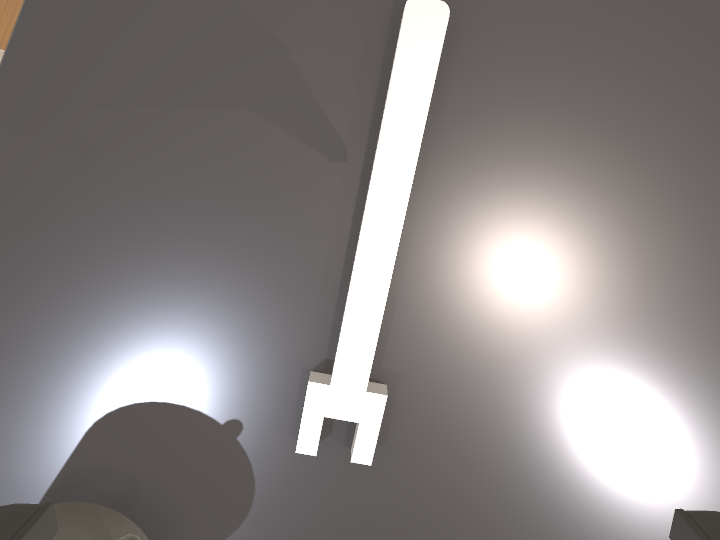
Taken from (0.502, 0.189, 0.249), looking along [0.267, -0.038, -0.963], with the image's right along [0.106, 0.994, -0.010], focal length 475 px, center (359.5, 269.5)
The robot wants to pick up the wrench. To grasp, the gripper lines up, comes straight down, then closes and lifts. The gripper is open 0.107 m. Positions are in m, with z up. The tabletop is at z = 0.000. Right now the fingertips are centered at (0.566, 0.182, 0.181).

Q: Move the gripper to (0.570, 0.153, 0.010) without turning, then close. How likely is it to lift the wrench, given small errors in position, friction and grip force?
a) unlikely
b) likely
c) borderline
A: b

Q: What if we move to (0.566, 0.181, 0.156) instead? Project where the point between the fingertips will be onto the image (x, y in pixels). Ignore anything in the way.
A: (357, 433)

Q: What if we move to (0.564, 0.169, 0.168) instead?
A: (295, 464)

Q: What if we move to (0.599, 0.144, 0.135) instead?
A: (243, 498)
